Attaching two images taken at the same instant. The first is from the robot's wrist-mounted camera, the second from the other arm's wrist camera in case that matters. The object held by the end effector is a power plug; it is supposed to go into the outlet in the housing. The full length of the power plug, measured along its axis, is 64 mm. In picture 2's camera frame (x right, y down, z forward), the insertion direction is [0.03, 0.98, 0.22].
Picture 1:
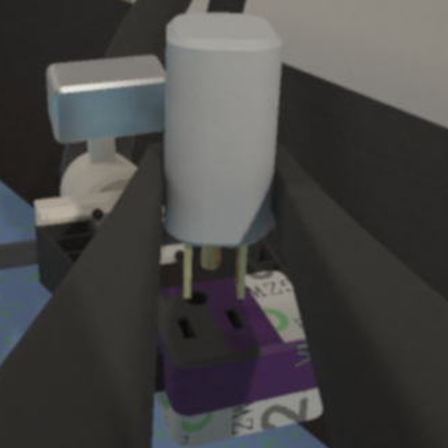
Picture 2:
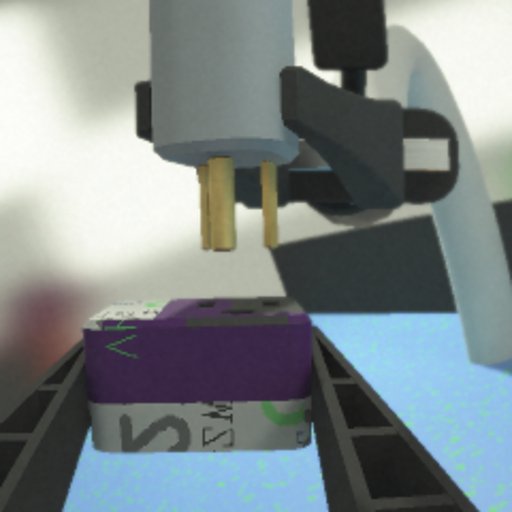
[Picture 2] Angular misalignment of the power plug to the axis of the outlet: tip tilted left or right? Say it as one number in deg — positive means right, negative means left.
0.5
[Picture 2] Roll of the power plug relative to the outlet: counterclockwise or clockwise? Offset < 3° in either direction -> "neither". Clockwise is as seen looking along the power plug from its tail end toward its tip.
Clockwise
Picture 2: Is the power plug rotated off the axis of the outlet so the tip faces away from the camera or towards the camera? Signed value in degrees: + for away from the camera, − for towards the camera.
0.0
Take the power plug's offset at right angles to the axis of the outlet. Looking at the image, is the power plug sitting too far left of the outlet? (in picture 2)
Yes
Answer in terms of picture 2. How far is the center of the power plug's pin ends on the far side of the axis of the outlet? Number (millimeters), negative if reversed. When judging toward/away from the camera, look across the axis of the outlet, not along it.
2.7
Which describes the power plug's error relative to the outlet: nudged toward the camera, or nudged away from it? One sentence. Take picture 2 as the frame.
It's nudged away from the camera.
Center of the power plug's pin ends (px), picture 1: (211, 279)
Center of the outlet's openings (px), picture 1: (204, 310)
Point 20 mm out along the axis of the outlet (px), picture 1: (206, 241)
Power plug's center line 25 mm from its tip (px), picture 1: (215, 187)
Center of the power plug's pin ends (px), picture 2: (233, 249)
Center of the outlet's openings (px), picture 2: (238, 307)
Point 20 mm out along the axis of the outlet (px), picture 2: (236, 201)
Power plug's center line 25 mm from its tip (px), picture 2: (228, 121)
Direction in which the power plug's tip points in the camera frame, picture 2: [0.04, 0.98, 0.22]
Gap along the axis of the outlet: 10.8 mm
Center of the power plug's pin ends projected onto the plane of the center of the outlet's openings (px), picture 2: (234, 305)
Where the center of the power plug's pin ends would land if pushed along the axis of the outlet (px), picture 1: (210, 316)
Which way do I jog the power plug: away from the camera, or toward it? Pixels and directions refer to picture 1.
away
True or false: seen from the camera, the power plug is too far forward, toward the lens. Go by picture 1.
True
